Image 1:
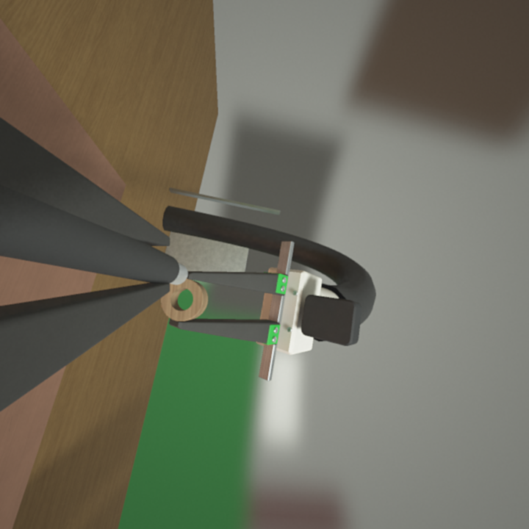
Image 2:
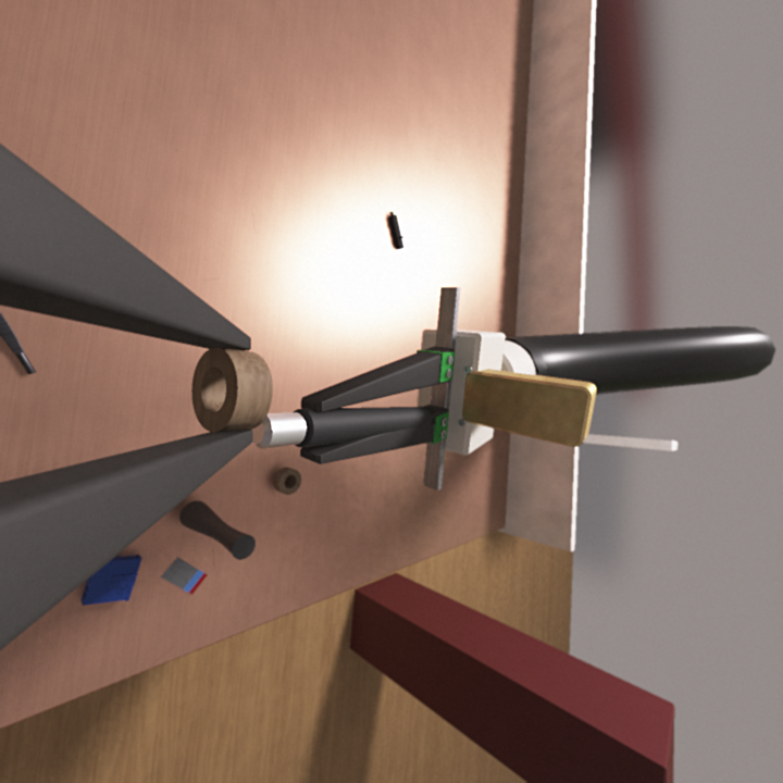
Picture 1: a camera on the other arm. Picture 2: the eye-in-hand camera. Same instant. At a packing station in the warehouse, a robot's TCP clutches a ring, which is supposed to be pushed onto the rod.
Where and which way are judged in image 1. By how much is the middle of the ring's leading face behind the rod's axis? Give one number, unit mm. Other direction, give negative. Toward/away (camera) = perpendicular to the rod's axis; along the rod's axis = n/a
-3

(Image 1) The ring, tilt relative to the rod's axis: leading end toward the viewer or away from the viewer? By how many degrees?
0.1° away

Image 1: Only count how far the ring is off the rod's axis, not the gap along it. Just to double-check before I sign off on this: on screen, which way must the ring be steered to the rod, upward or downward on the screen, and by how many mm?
Upward, 13 mm

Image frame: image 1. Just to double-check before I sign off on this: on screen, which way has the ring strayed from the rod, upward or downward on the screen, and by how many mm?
Downward, 13 mm
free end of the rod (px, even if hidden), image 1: (178, 274)
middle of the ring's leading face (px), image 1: (181, 299)
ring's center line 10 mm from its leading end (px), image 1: (187, 299)
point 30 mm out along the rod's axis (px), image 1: (194, 279)
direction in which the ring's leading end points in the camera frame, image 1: [0.00, -0.16, -0.99]
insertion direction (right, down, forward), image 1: [0.00, -0.16, -0.99]
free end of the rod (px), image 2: (256, 431)
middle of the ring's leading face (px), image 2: (248, 390)
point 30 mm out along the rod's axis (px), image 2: (156, 439)
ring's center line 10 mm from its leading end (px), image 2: (218, 389)
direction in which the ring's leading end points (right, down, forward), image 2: [0.56, 0.02, 0.83]
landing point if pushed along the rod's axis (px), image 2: (263, 391)
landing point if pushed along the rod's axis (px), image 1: (178, 299)
